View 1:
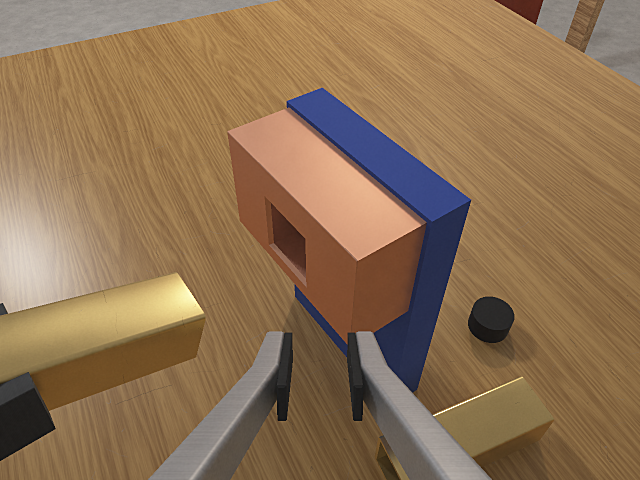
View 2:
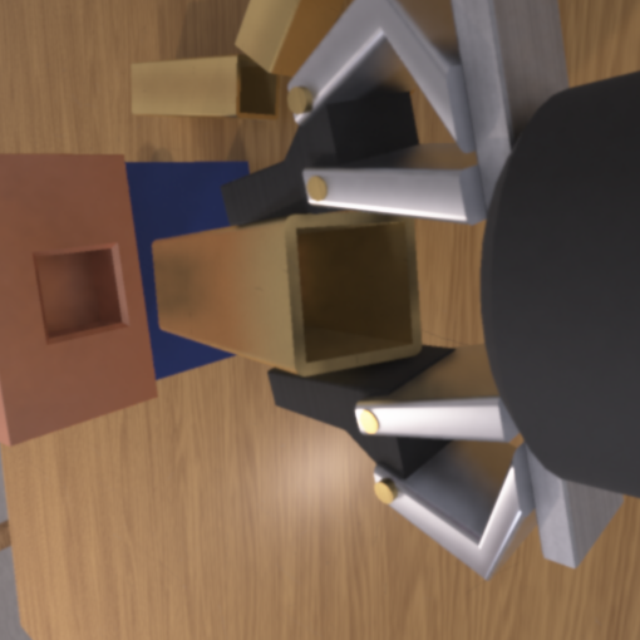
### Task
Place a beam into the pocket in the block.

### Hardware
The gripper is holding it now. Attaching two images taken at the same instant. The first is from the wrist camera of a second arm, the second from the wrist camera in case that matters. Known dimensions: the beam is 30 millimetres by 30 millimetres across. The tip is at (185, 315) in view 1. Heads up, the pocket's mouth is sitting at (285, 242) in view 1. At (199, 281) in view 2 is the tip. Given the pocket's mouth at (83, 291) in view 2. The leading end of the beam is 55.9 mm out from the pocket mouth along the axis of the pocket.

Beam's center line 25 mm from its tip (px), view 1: (132, 331)
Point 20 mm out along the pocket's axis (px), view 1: (249, 260)
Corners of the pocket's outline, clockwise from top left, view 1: (266, 201), (302, 239), (303, 282), (270, 244)
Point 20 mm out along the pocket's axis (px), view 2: (110, 291)
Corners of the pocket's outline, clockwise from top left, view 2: (38, 256), (113, 247), (124, 322), (51, 338)
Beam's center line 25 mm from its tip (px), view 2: (227, 282)
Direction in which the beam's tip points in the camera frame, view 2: [-0.47, -0.02, 0.88]
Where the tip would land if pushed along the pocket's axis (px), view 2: (115, 283)
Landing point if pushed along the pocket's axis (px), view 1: (287, 261)
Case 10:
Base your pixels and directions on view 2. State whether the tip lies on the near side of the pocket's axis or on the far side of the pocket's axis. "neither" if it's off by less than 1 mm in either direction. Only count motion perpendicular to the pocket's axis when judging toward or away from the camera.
Far side
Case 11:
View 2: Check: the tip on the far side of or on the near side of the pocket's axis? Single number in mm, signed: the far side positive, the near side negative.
13.3
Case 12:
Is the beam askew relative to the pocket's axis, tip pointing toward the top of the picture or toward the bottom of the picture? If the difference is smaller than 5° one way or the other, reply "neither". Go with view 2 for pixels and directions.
neither
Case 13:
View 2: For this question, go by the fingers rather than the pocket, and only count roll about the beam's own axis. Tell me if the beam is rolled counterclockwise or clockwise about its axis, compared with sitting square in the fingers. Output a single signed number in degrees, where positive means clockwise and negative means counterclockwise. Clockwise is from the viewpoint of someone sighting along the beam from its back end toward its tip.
11
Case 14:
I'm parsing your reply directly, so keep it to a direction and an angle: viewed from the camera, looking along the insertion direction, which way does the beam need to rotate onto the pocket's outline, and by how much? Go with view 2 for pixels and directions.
counterclockwise 3°
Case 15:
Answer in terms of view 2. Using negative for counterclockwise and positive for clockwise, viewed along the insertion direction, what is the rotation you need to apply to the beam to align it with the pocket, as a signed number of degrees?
-3°
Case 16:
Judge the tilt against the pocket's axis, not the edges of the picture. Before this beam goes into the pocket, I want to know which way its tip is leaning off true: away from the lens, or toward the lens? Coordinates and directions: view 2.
Away from the lens
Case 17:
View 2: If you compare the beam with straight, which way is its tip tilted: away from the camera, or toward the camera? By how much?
Away from the camera, 18 degrees
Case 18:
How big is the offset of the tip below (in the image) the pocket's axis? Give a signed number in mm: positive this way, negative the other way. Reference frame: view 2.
-2.8
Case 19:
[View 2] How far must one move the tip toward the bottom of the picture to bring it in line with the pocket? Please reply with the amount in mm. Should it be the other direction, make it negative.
2.8
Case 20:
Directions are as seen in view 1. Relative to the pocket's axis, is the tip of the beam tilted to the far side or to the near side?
Far side
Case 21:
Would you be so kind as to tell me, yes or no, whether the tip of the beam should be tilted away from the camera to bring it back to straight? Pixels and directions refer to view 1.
No
